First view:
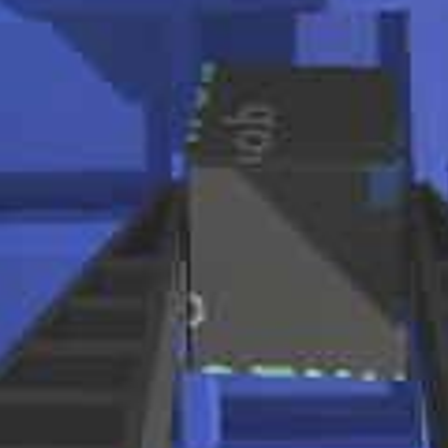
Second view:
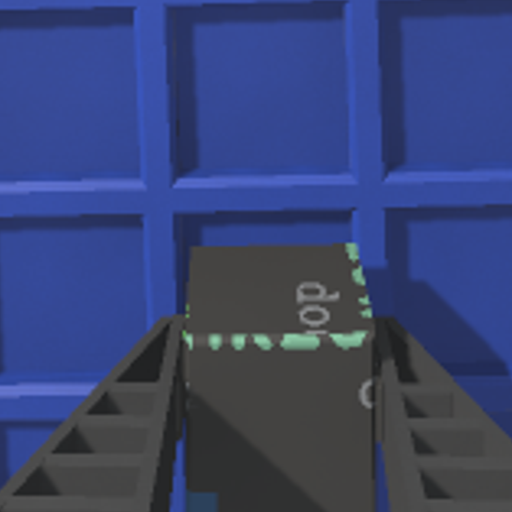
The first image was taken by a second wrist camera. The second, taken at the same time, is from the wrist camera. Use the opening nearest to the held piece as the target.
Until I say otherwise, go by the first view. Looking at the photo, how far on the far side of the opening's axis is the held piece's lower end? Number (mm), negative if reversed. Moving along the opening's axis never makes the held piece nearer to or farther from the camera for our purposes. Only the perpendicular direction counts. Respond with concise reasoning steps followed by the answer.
The first view: leading end at (299, 154), opening at (304, 114)
The second view: leading end at (274, 322), opening at (269, 301)
Let g be the gap along the axis, d the offset away from the first view's camera, and s the offset to the right in the first view
s ≈ -1.0 mm
In the first view it looks 5.3 mm out along the axis: 0.51 g + 0.86 d = 5.3
In the second view it looks 3.1 mm out along the axis: 0.54 g - 0.84 d + 0.02 s = 3.1
Solving: g = 8.0 mm, d = 1.4 mm
Answer: +1.4

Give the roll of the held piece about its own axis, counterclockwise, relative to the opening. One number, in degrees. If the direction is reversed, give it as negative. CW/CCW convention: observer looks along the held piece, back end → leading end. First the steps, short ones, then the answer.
Across its leading end, its midline runs from (210, 152) to (388, 156)
Matched to the opening, that would run from (210, 154) to (388, 154)
So it's rolled about 1° clockwise
Answer: -1
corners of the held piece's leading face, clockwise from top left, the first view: (209, 65), (387, 69), (389, 244), (212, 238)
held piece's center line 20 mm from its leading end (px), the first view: (295, 248)
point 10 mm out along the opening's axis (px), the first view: (305, 153)
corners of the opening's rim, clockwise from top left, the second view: (179, 218), (352, 214), (358, 383), (186, 386)
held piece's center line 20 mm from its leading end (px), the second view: (279, 408)
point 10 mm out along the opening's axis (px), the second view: (268, 338)
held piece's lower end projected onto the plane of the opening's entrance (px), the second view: (274, 293)
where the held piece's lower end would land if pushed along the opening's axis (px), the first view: (298, 123)
